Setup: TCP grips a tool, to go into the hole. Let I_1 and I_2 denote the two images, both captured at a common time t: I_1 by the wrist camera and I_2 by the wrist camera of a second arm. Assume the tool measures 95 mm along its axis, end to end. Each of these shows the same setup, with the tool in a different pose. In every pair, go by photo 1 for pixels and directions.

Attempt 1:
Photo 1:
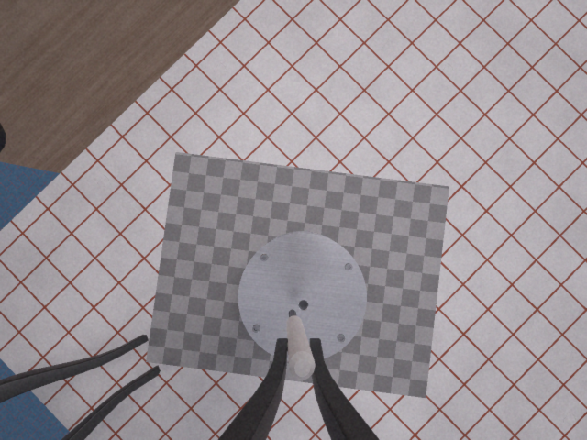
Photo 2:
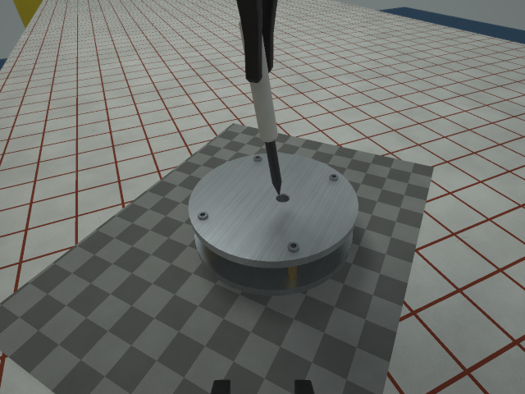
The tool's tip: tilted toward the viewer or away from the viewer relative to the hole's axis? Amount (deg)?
10° away

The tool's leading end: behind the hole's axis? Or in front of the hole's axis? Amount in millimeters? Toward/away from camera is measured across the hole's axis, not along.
1 mm behind
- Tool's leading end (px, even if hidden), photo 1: (291, 310)

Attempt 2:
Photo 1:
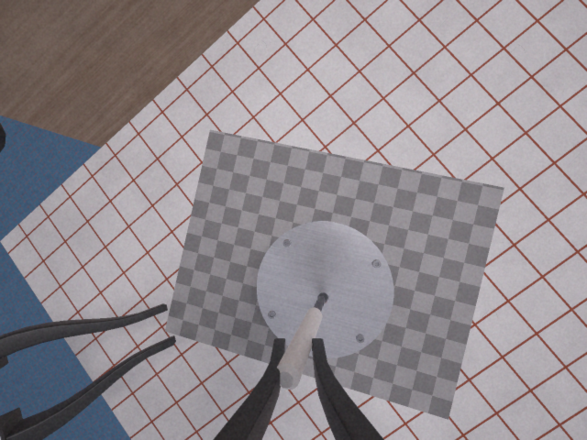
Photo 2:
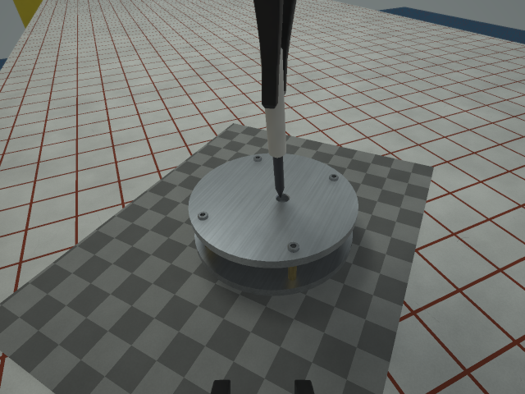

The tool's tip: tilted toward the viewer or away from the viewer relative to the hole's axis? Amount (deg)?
1° away

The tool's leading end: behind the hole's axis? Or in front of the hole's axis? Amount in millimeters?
2 mm in front
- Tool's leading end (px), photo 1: (323, 296)

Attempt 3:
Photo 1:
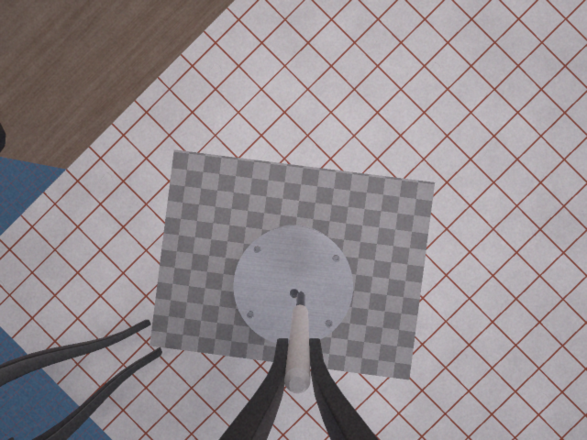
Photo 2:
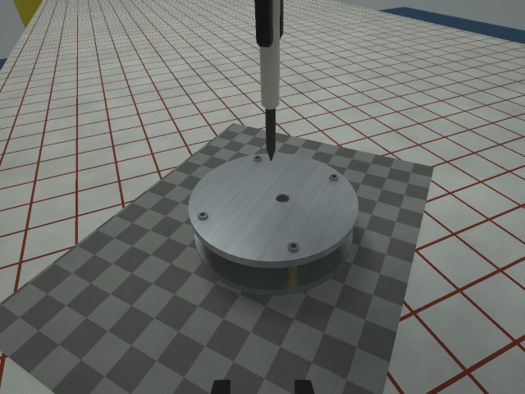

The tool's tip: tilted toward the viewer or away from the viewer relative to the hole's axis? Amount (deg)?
1° toward

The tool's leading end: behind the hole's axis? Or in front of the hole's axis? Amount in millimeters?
10 mm in front
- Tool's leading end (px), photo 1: (301, 291)

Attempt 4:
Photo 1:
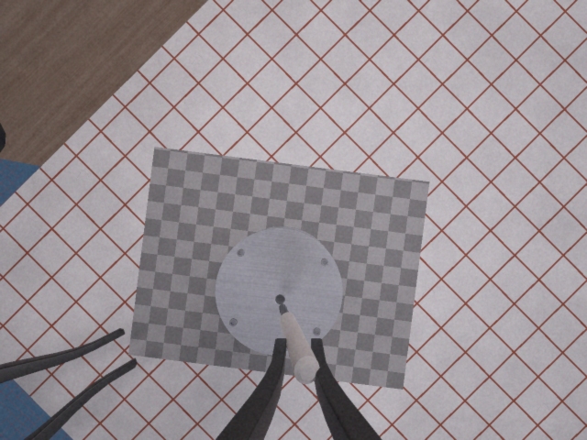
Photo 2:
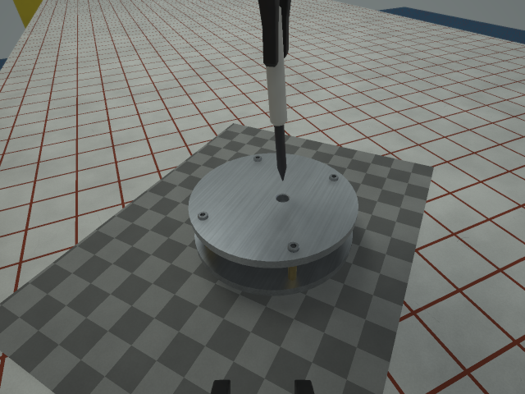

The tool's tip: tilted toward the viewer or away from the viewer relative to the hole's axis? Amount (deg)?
10° away

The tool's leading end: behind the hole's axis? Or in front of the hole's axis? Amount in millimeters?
1 mm in front
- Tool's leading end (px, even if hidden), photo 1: (281, 304)

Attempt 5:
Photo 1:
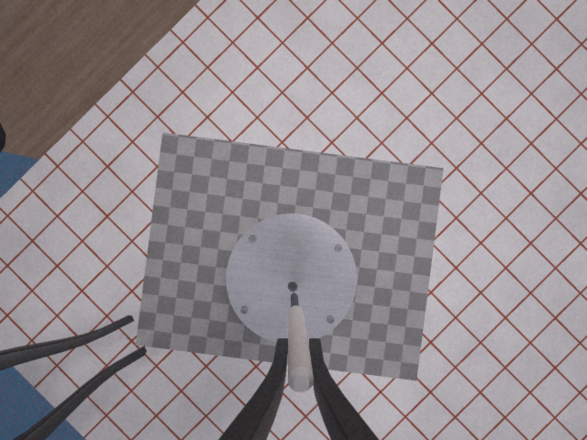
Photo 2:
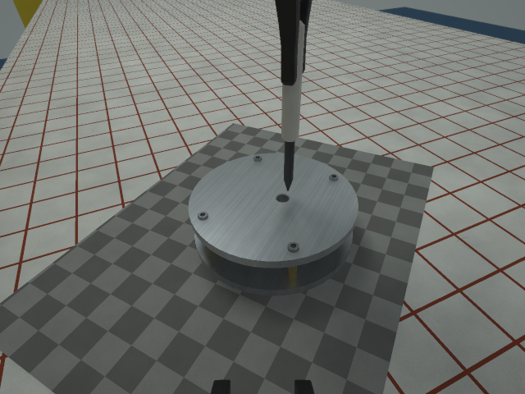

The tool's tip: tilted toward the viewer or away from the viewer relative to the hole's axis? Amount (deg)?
0°

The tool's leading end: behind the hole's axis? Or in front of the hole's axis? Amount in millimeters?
3 mm behind
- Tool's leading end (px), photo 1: (293, 292)
